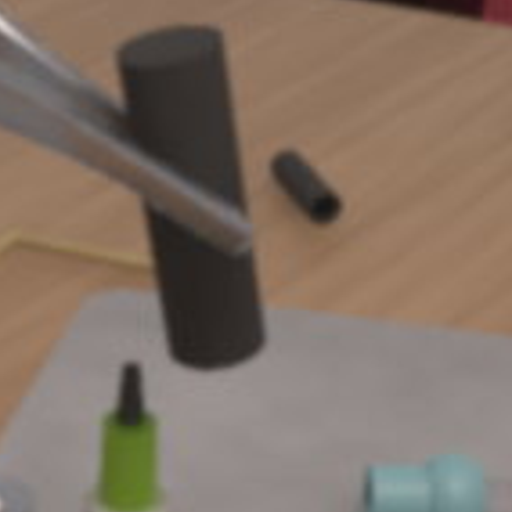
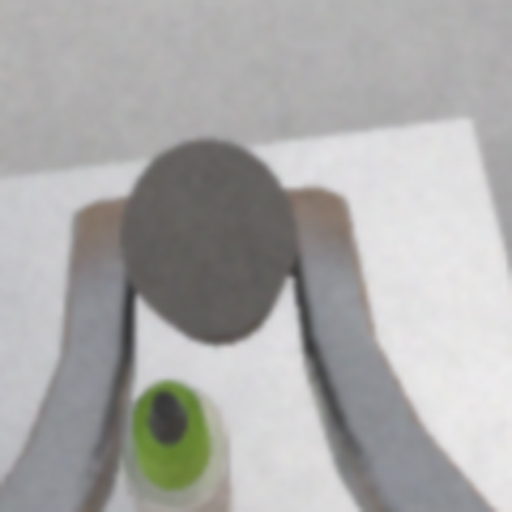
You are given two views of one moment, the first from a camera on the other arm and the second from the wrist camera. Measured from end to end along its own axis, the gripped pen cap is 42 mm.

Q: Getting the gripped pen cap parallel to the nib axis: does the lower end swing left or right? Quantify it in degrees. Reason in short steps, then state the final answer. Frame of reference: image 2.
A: Lower end at (216, 272)
30 mm back along its center line: (211, 246)
If it were straight, that would be at (211, 169)
The difference has a component of 1.9 px left
At about 12.23 px/mm, that's 1.9 / 12.23 = 0.2 mm
Its tail end leans asin(0.2 / 30) = 0° that way
Final answer: 0 degrees
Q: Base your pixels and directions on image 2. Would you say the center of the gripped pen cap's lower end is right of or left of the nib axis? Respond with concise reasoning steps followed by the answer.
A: Lower end at (216, 272), nib at (164, 404)
Gap along the axis ≈ 5.2 mm
Pushed straight on, it lands at (217, 286)
Its miss has a component of 54.3 px right
Scale that way ≈ 10.0 px/mm
Offset = 54.3 / 10.0 = 5.4 mm
Final answer: Right
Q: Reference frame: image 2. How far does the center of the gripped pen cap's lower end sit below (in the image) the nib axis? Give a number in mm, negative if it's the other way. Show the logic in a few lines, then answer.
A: Lower end at (216, 272), nib at (164, 404)
Gap along the axis ≈ 5.2 mm
Pushed straight on, it lands at (217, 286)
Its miss has a component of 117.0 px up in the image
Scale that way ≈ 11.28 px/mm
Offset = 117.0 / 11.28 = 10.4 mm
Final answer: -10.4
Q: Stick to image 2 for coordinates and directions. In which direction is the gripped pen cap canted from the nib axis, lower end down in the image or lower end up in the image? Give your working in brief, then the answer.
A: Lower end at (216, 272)
30 mm back along its center line: (211, 246)
If it were straight, that would be at (211, 169)
The difference has a component of 75.1 px down in the image
At about 12.96 px/mm, that's 75.1 / 12.96 = 5.8 mm
Its tail end leans asin(5.8 / 30) = 11° that way, so its lower end points up in the image
Final answer: Up
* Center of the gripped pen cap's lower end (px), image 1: (217, 346)
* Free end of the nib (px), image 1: (131, 365)
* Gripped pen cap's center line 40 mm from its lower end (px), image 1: (171, 57)
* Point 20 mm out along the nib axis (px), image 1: (135, 230)
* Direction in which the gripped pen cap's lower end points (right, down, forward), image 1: [0.20, 0.84, 0.51]
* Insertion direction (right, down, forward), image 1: [0.01, 0.86, 0.51]
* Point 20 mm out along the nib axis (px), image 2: (154, 355)
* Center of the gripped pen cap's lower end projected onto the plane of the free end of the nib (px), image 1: (215, 380)
